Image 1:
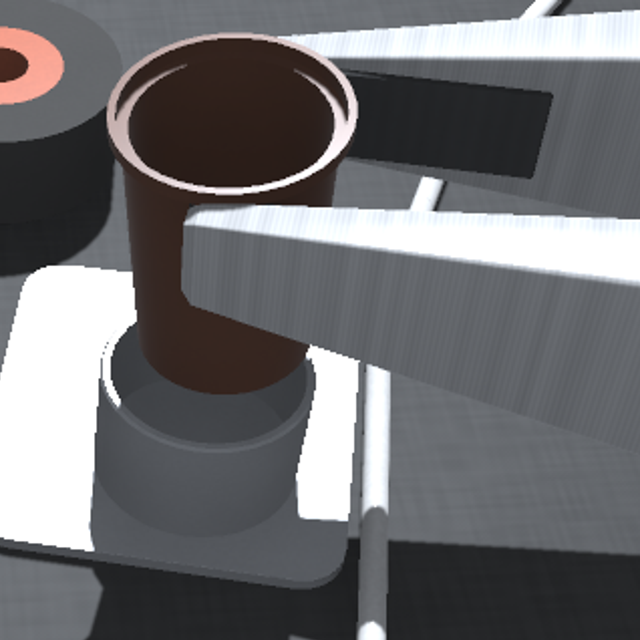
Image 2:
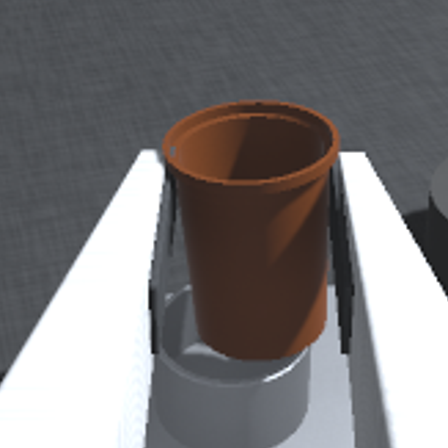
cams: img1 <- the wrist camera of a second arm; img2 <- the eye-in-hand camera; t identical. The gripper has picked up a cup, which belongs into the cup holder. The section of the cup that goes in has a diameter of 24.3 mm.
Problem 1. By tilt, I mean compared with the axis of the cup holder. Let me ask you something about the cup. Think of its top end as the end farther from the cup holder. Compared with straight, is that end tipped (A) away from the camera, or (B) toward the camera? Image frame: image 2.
A
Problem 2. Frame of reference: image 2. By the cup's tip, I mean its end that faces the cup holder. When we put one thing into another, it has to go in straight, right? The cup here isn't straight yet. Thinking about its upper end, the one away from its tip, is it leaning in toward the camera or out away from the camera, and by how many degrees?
Out away from the camera, 4.9 degrees.
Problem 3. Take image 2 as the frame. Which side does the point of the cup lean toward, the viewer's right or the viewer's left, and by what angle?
The viewer's right, 3.2°
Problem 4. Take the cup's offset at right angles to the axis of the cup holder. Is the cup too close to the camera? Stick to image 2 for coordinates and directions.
Yes.
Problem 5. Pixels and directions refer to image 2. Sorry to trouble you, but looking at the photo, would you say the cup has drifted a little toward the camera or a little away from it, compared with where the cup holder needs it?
toward
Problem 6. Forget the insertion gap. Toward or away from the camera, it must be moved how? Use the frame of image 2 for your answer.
Away from the camera
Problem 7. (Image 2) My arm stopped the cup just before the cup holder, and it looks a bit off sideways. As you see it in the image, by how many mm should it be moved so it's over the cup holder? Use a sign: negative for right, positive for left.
+5.5 mm
